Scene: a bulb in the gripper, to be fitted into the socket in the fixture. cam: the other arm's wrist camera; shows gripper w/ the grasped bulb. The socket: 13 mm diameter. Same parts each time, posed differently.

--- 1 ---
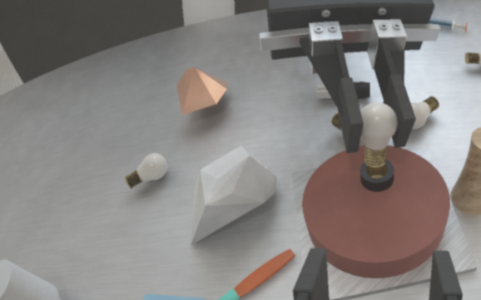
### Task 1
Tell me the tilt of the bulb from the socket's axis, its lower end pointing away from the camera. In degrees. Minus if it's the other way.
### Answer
-11
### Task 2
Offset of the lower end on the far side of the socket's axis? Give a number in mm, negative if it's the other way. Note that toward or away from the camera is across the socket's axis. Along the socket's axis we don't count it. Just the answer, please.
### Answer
-3.8
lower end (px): (375, 161)

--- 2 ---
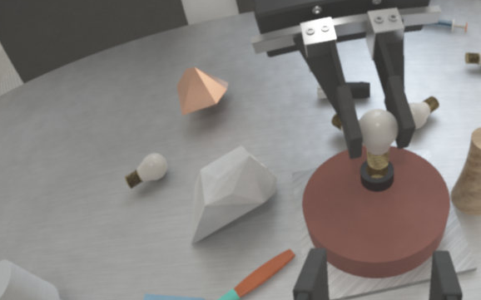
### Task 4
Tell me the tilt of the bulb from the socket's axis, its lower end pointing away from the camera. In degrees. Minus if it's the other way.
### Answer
0
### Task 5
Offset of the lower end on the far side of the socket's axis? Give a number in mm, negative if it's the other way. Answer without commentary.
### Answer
-2.7
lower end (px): (378, 162)

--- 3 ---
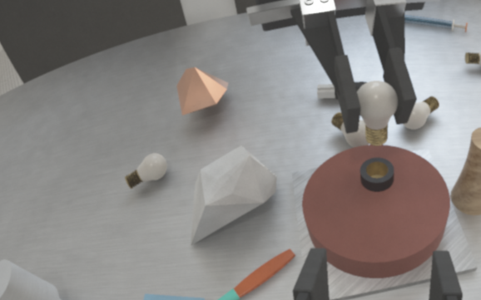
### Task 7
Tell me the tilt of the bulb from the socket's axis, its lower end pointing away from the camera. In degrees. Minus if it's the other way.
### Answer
0
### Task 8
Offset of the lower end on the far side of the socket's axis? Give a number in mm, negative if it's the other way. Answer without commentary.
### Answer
0.0
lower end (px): (376, 138)

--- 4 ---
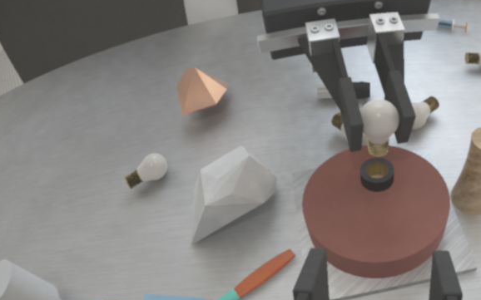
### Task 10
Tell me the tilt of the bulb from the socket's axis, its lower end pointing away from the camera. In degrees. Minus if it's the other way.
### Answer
7
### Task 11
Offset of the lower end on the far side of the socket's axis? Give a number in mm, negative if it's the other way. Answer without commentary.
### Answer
4.2
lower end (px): (378, 149)

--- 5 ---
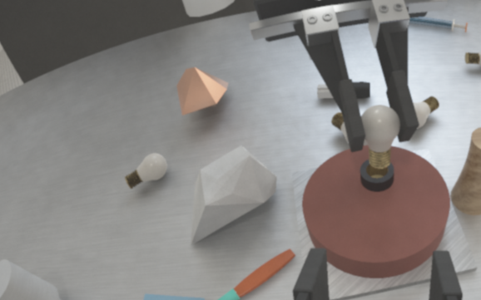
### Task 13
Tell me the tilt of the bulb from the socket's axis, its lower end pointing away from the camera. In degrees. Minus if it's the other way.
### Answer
-7
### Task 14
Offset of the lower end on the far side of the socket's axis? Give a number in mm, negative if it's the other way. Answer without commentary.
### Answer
-4.3
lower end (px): (379, 162)

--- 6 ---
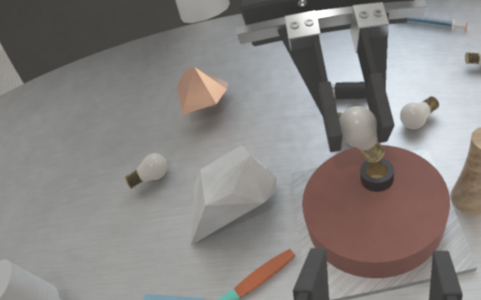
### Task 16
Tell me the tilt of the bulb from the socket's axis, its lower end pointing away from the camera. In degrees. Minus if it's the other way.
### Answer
2
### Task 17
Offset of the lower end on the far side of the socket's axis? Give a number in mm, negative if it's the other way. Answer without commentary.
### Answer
3.9
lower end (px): (375, 155)
